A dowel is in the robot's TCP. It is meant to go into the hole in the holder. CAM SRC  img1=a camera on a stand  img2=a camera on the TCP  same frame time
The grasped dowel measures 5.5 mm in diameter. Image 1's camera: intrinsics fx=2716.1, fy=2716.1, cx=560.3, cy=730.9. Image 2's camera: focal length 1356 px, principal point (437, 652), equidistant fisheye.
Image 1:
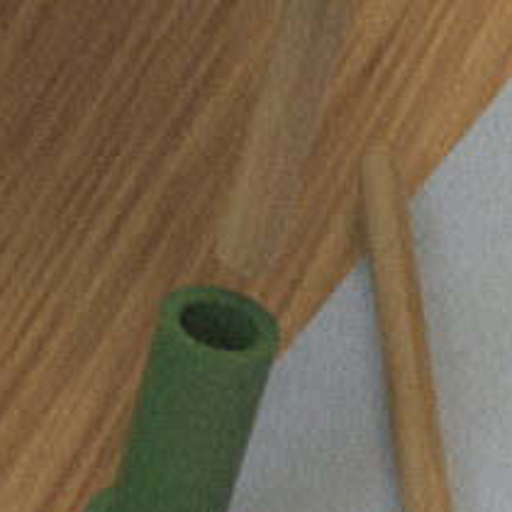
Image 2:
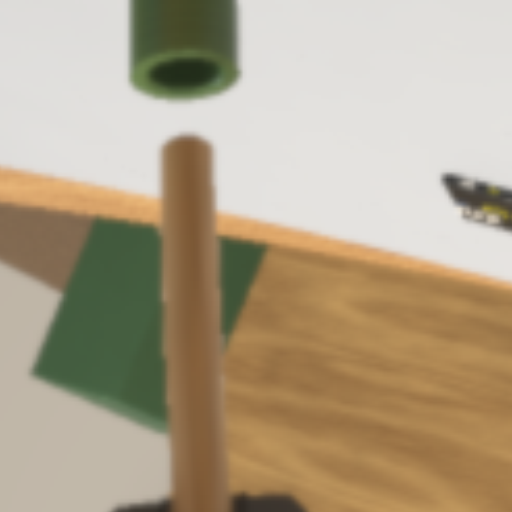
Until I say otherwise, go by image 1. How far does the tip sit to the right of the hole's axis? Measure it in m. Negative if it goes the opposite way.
0.0005

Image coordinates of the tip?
(242, 264)

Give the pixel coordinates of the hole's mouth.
(220, 322)

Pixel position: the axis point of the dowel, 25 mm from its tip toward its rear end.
(311, 24)

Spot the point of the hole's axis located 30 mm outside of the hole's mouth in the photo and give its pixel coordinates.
(300, 41)

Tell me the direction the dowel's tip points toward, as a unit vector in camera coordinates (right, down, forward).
[-0.31, 0.70, 0.65]

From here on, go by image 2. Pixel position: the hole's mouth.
(184, 76)

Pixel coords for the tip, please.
(186, 142)

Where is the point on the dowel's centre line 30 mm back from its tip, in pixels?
(197, 426)

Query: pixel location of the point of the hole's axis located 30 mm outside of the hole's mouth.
(193, 351)

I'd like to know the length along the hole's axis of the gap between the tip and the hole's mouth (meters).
0.0072 m

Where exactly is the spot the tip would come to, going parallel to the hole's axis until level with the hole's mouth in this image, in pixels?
(185, 80)

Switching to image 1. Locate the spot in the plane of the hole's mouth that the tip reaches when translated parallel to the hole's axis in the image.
(224, 328)

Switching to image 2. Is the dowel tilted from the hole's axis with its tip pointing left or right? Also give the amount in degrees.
0 deg
